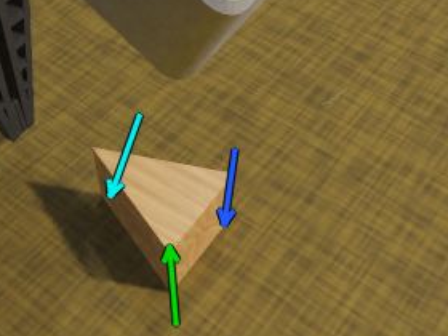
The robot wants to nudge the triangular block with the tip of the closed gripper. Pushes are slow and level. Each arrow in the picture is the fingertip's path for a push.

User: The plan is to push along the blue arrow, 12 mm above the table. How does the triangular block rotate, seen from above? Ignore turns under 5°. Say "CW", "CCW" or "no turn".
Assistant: CW

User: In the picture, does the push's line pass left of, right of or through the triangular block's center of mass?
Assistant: Right of it

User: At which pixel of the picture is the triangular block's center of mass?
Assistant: (165, 213)

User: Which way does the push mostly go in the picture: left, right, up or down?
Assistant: down

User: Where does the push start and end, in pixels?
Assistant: From (234, 150) to (224, 224)
